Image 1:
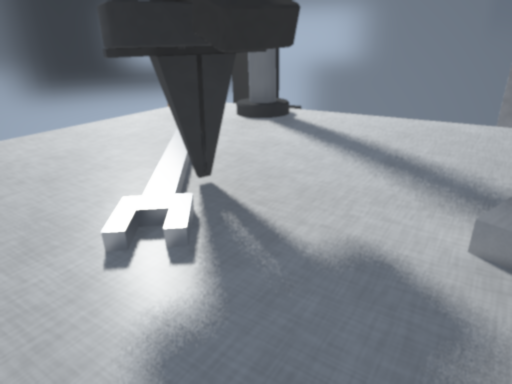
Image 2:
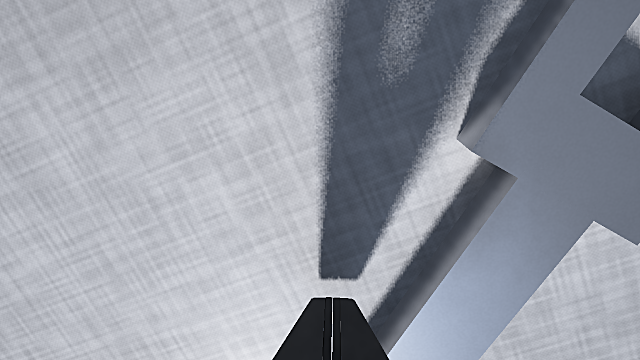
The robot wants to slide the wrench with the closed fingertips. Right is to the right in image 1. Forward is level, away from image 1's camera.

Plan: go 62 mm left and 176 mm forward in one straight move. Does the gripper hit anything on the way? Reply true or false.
true
